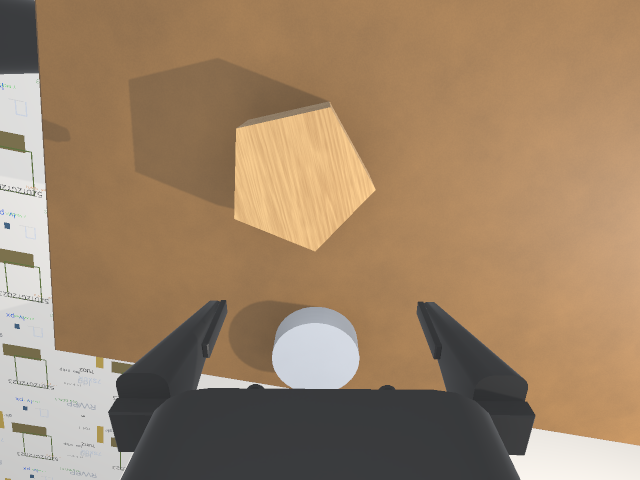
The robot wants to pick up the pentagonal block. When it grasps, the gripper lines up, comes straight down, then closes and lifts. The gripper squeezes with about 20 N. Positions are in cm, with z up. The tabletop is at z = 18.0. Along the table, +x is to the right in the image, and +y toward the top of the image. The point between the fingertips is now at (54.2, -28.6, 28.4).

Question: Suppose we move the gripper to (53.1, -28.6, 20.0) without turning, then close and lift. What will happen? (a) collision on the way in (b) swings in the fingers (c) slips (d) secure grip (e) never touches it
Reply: c

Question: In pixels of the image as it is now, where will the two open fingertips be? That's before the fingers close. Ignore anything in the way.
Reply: (237, 232) and (368, 233)

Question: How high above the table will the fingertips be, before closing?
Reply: 2.0 cm

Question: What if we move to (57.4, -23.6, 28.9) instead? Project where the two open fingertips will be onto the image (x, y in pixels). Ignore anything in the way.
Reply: (299, 195) and (520, 196)

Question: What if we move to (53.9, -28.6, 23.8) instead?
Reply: (240, 258) and (391, 259)

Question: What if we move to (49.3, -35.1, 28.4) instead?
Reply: (136, 421) and (301, 423)

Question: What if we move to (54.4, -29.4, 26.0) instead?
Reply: (242, 294) and (406, 295)

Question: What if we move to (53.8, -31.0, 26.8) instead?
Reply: (229, 332) and (395, 333)

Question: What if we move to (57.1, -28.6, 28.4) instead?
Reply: (295, 306) and (485, 307)

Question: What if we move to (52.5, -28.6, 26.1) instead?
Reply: (200, 278) and (368, 279)

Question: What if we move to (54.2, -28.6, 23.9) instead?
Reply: (246, 258) and (398, 259)
